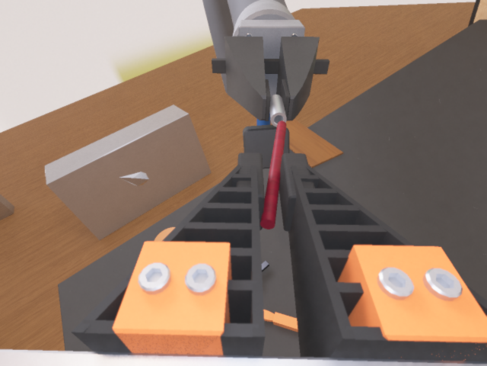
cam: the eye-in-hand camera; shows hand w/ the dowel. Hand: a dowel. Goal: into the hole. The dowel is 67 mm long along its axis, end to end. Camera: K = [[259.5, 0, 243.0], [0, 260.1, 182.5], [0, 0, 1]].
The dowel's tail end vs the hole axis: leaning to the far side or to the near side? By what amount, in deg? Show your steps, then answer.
Tip at x=281, y=125
50 mm back along its center line: x=272, y=189
If it were straight, that would be at x=294, y=192
The difference has a component of 5.6 px to the near side
At about 2.03 px/mm, that's 5.6 / 2.03 = 2.8 mm
Its tail end leans asin(2.8 / 50) = 3° that way, so its tip points to the far side
Answer: near side, 3°

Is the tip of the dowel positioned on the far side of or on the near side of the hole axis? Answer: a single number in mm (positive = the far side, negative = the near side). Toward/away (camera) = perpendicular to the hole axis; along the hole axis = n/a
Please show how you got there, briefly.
Tip at x=281, y=125, hole at x=278, y=119
Gap along the axis ≈ 10.6 mm
Pushed straight in, it lands at x=280, y=115
Its miss has a component of 4.0 px to the near side
Scale that way ≈ 1.68 px/mm
Offset = 4.0 / 1.68 = 2.4 mm
Answer: -2.4

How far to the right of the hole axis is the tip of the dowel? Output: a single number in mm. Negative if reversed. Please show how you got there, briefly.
Tip at x=281, y=125, hole at x=278, y=119
Gap along the axis ≈ 10.6 mm
Pushed straight in, it lands at x=280, y=115
Its miss has a component of 2.1 px right
Scale that way ≈ 1.88 px/mm
Offset = 2.1 / 1.88 = 1.1 mm
Answer: 1.1
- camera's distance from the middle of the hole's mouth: 14.6 cm
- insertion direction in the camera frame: [0.02, -0.66, 0.75]
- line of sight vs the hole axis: 28°
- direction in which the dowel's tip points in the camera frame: [0.18, -0.63, 0.75]
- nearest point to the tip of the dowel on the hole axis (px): x=280, y=129
